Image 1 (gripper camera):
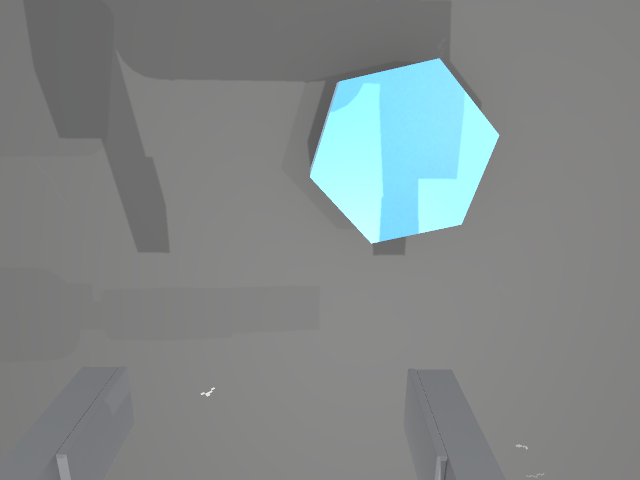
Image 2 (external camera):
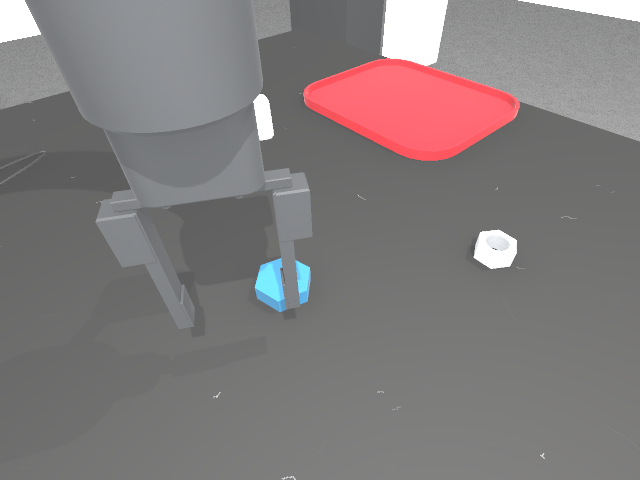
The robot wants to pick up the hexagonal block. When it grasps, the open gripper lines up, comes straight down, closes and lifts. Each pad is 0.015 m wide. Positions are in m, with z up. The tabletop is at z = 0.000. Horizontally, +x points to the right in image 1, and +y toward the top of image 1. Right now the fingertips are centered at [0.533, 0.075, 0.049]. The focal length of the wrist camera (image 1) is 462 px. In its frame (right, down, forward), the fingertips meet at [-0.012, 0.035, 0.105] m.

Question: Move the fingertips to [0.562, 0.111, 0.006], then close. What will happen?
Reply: It's held firmly, and lifts cleanly.
